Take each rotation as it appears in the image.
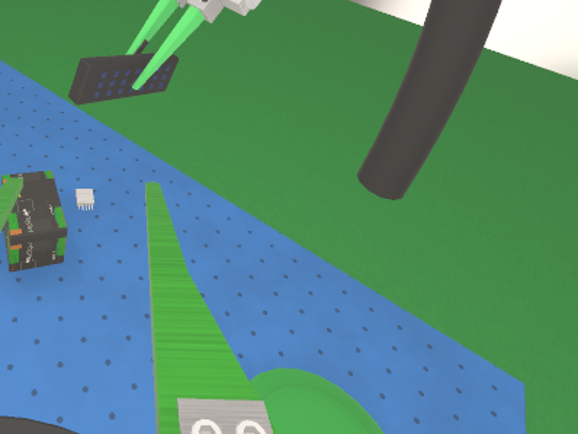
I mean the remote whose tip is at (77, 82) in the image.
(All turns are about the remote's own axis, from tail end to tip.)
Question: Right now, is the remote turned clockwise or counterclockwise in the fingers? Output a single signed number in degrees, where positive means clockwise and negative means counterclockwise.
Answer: +4
